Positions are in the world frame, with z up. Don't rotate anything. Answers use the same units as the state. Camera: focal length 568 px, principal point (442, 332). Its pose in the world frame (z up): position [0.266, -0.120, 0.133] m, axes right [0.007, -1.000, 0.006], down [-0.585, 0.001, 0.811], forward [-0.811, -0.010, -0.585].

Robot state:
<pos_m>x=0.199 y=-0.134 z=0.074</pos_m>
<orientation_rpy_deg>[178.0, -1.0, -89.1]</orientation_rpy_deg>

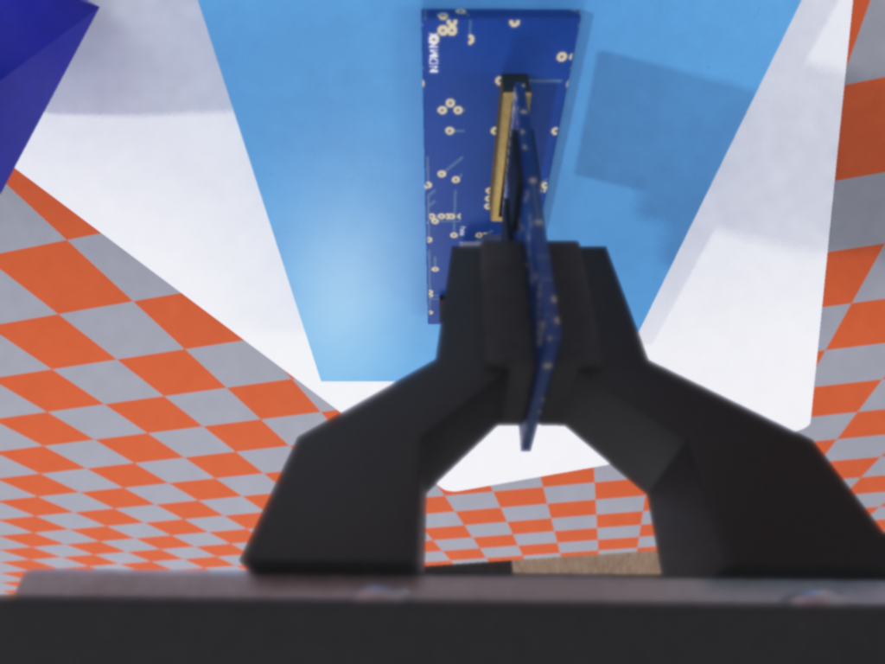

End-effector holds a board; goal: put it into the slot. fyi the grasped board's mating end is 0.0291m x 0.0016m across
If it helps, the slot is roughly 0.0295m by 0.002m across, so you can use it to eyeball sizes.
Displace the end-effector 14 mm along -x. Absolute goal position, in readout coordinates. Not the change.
x=0.185 y=-0.134 z=0.074
